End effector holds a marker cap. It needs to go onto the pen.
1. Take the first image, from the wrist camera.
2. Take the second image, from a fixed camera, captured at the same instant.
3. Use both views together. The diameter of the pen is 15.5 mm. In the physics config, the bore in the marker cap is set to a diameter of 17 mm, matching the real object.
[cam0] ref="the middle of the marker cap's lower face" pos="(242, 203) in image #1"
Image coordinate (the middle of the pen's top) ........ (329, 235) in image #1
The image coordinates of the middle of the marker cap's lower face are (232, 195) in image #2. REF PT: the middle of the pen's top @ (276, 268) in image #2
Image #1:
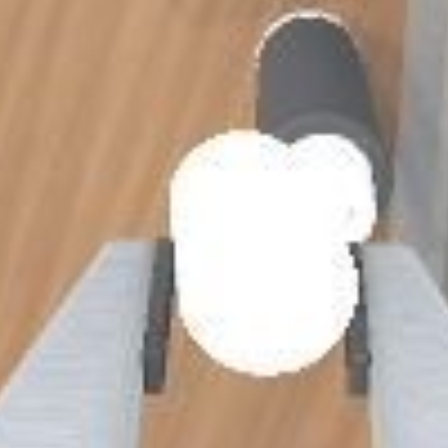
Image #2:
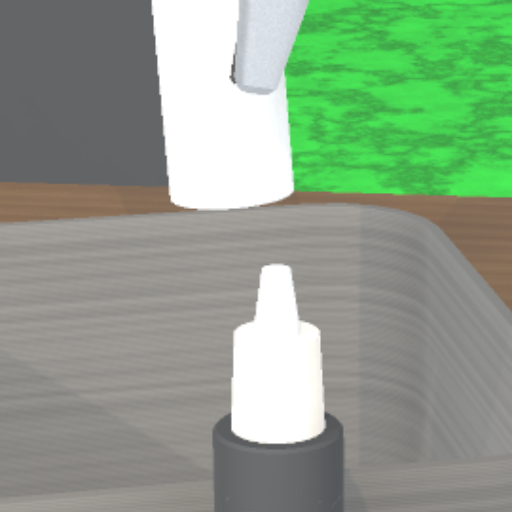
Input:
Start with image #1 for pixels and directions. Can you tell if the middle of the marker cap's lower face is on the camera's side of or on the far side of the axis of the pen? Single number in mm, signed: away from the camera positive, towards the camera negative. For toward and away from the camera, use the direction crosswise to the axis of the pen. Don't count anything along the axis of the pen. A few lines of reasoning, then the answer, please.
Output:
Image #1: leading end at (242, 203), pen at (329, 235)
Image #2: leading end at (232, 195), pen at (276, 268)
Let g be the gap along the axis, d the offset away from image #1's camera, and s the offset to the right in image #1
s ≈ -11.5 mm
In image #1 it looks -5.5 mm out along the axis: 0.31 g + 0.95 d + 0.08 s = -5.5
In image #2 it looks 11.3 mm out along the axis: 0.95 g + 0.09 d + 0.3 s = 11.3
Solving: g = 16.5 mm, d = -10.2 mm
Answer: -10.2

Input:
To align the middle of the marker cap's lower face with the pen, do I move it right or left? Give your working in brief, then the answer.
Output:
Leading end at (242, 203), pen at (329, 235)
Gap along the axis ≈ 16.4 mm
Pushed straight on, it lands at (244, 169)
Its miss has a component of 82.4 px left
Scale that way ≈ 7.16 px/mm
Offset = 82.4 / 7.16 = 11.5 mm
Answer: Right

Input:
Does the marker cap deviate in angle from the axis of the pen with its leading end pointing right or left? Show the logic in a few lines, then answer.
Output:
Leading end at (242, 203)
30 mm back along its center line: (261, 267)
If it were straight, that would be at (239, 281)
The difference has a component of 23.2 px right
At about 8.97 px/mm, that's 23.2 / 8.97 = 2.6 mm
Its rear end leans asin(2.6 / 30) = 5° that way, so its leading end points left
Answer: Left

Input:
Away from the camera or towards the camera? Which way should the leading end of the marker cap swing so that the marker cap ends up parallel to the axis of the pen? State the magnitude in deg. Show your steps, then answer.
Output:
If it were straight, the marker cap would be seen about 17° from end-on
It's seen about 14° from end-on
Its rear end leans 17 - 14 = 3° towards the camera, so its leading end points away from the camera
Answer: Towards, 3°
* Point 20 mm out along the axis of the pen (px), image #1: (335, 283)
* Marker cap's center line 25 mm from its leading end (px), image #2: (218, 34)
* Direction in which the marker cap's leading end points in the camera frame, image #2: [0.07, 0.95, 0.31]
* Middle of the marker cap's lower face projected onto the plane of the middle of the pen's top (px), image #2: (234, 296)
